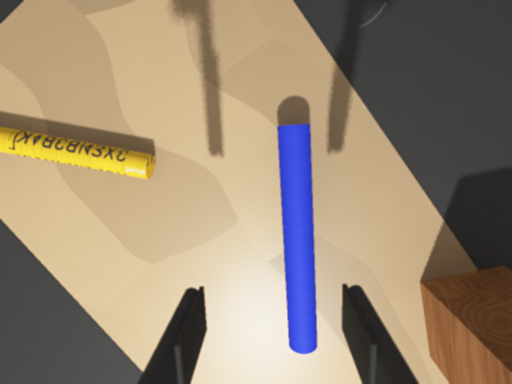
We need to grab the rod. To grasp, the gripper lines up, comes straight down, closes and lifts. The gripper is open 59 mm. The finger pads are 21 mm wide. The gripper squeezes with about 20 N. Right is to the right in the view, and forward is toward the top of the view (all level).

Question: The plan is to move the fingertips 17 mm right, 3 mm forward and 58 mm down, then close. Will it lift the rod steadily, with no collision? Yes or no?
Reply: No

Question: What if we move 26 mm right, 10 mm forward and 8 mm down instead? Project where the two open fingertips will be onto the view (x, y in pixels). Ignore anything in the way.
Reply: [264, 280] and [396, 278]

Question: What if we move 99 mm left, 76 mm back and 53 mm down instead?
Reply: [77, 363] and [165, 363]

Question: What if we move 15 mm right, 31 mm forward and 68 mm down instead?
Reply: [248, 203] and [342, 201]

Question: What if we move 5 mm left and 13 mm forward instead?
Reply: [192, 280] and [330, 278]
